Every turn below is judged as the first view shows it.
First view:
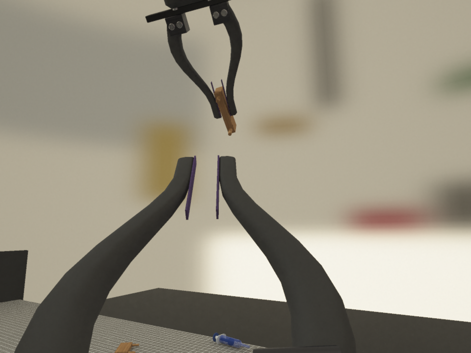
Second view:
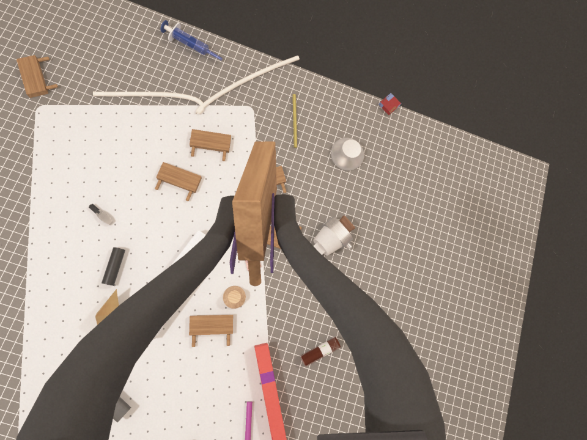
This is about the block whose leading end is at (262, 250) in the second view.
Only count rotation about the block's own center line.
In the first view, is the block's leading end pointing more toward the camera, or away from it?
toward

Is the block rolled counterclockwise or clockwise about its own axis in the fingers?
counterclockwise
